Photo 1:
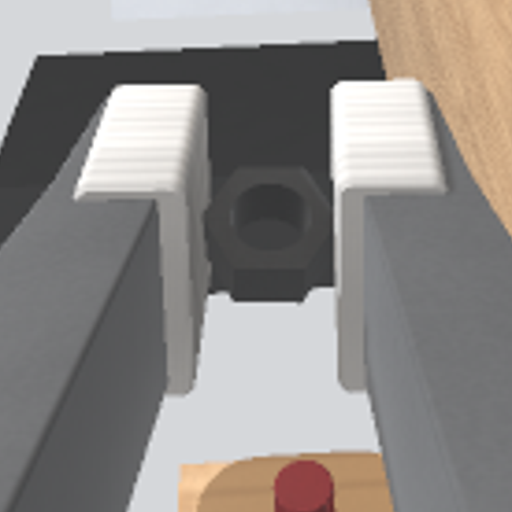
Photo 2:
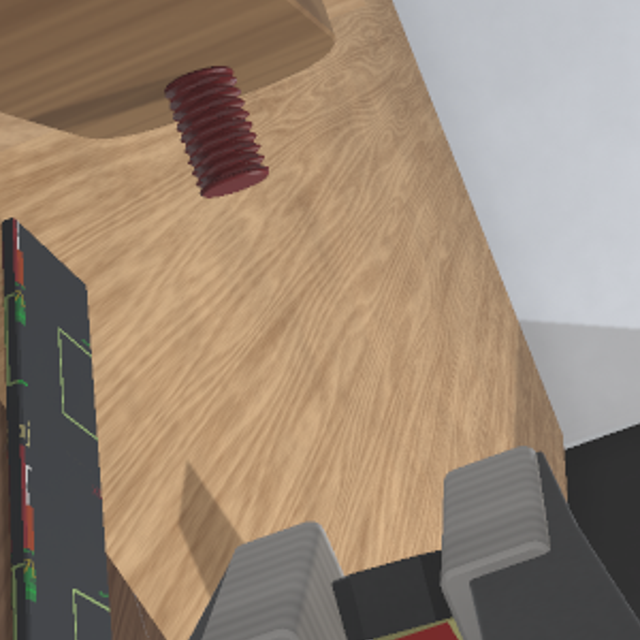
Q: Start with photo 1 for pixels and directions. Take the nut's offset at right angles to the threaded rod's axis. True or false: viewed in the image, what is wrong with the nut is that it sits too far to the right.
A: False
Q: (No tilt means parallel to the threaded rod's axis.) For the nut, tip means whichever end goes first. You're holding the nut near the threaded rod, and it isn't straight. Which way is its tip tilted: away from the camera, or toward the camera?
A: away
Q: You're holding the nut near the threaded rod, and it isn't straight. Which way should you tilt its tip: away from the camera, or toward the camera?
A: toward
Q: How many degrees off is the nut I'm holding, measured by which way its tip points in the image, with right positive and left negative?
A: -3.0°
